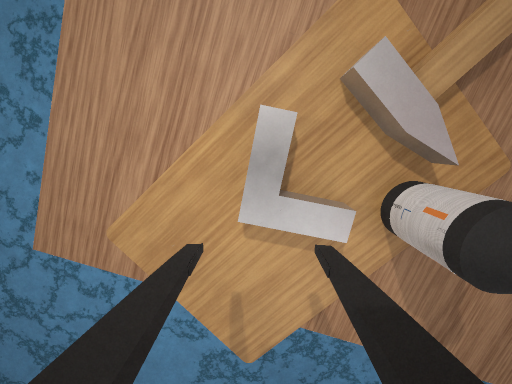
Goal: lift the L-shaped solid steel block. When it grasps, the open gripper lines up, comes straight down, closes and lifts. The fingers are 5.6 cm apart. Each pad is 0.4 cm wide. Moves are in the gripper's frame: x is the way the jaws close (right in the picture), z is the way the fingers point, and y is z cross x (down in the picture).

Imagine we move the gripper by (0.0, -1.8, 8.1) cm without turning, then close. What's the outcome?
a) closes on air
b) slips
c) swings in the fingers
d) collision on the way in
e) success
e

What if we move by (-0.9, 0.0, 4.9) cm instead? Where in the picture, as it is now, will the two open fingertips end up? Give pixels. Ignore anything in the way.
(207, 217) and (285, 218)

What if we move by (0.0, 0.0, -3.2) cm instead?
(182, 285) and (335, 287)
